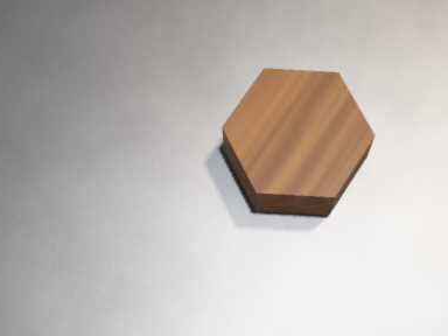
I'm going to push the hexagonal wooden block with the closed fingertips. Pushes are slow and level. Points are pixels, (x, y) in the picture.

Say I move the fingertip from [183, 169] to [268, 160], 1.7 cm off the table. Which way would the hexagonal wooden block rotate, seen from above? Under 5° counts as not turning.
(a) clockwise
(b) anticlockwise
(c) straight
b
